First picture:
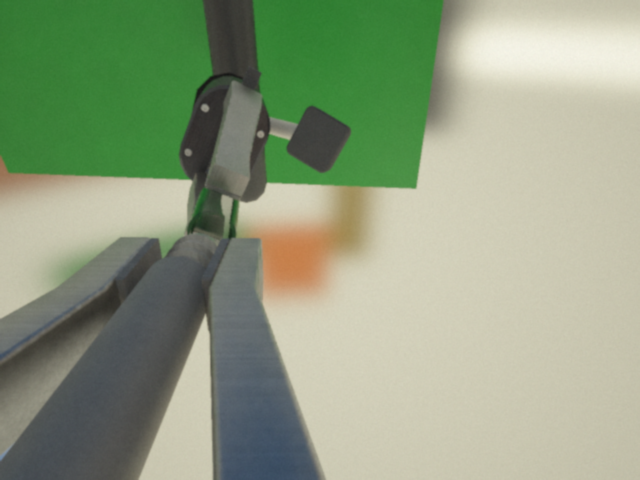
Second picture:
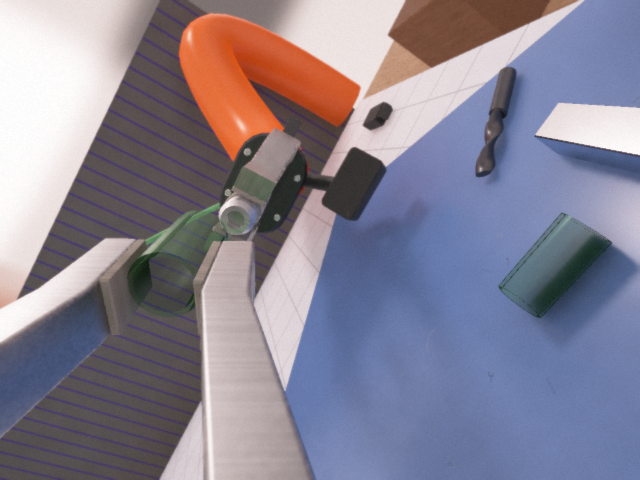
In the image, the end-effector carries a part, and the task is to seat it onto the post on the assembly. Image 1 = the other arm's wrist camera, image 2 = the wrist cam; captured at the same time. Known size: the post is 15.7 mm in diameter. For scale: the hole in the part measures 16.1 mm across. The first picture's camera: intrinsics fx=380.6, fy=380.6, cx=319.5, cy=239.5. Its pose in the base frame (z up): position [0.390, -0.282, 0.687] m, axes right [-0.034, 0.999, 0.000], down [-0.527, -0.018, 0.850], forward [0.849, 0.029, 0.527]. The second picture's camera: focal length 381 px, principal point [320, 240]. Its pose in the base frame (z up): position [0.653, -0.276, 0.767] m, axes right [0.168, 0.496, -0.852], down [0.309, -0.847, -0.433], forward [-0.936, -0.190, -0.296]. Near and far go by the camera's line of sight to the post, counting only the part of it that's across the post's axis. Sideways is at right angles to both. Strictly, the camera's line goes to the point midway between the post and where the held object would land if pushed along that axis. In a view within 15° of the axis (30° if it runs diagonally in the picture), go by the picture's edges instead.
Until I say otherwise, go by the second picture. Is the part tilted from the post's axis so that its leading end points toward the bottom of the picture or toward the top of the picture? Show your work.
Leading end at [201, 236]
30 mm back along its center line: [172, 275]
If it were straight, that would be at [174, 262]
The difference has a component of 12.4 px toward the bottom of the picture
At about 3.48 px/mm, that's 12.4 / 3.48 = 3.6 mm
Its rear end leans asin(3.6 / 30) = 7° that way, so its leading end points toward the top of the picture
=> Up

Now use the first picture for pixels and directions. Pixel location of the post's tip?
[200, 250]

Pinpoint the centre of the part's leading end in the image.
[211, 233]

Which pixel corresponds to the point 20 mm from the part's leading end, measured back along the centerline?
[216, 214]

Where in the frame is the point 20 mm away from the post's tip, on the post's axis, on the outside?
[214, 226]

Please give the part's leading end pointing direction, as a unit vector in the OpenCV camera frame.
[0.15, 0.44, -0.89]

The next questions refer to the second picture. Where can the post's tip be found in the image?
[235, 219]

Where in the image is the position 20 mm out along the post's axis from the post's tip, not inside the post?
[226, 230]

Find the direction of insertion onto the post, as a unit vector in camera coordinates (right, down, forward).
[-0.06, -0.25, 0.97]

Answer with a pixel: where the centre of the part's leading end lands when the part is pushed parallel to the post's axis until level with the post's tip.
[217, 219]

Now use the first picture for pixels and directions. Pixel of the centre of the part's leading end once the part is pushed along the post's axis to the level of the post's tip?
[192, 268]
